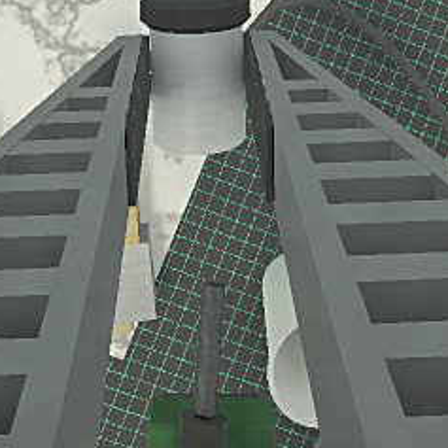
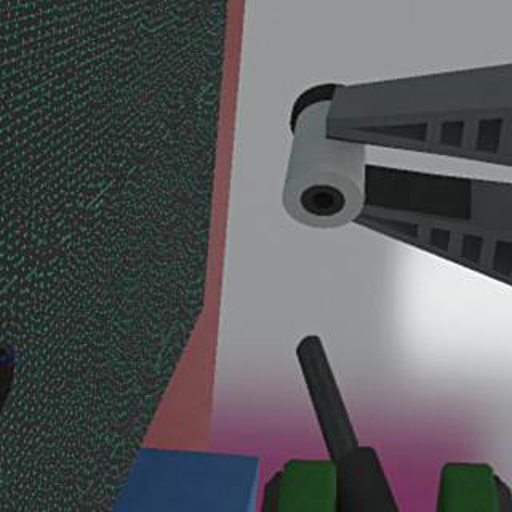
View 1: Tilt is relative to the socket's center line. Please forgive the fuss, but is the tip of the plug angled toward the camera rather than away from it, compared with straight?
No
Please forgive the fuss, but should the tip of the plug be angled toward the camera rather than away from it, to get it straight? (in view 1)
Yes
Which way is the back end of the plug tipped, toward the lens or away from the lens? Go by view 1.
Toward the lens
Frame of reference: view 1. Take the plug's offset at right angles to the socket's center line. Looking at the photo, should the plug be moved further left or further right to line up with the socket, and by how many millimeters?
Further left, 2 mm
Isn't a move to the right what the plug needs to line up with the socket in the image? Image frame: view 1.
No
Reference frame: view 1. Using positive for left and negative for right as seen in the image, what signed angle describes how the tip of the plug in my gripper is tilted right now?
-7°
